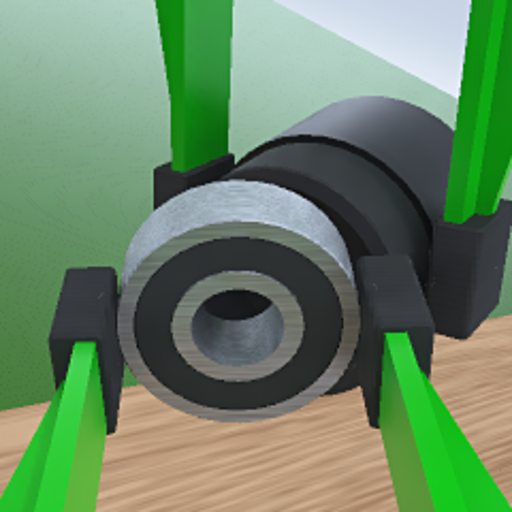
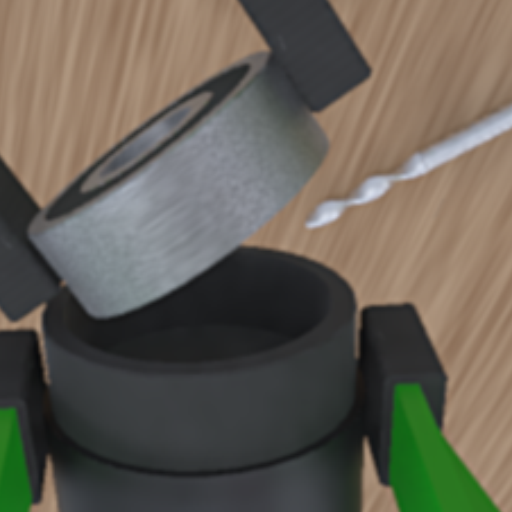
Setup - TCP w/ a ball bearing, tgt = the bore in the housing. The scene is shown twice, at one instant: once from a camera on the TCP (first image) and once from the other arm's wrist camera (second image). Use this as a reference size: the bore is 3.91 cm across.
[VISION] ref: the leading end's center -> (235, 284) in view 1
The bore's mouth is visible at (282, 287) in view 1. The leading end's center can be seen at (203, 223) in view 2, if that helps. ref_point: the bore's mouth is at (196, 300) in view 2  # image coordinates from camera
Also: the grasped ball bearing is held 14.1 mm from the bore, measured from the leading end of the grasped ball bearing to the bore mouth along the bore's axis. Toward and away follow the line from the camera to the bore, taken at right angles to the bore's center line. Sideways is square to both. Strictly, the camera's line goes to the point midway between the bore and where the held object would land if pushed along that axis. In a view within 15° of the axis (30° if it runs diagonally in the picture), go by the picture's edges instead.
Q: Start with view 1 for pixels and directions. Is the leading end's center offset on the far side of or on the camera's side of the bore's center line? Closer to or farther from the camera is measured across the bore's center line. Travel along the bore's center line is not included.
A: Camera's side

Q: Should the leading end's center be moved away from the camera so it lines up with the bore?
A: Yes

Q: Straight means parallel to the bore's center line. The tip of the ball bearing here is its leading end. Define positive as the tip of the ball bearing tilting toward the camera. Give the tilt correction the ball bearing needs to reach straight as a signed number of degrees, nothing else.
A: 20

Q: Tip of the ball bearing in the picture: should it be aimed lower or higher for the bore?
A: lower

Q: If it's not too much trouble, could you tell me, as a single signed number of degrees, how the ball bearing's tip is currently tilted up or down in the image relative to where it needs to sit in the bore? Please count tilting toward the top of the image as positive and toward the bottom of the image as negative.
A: +25°
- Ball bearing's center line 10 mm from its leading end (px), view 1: (237, 316)
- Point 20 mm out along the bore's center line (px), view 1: (226, 334)
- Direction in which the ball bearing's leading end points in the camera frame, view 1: [0.05, -0.54, 0.84]
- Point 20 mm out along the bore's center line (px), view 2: (187, 168)
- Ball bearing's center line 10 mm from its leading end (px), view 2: (160, 163)
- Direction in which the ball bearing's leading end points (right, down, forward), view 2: [0.59, 0.75, 0.29]
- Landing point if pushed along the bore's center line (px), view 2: (208, 318)
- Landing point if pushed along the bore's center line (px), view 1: (275, 254)
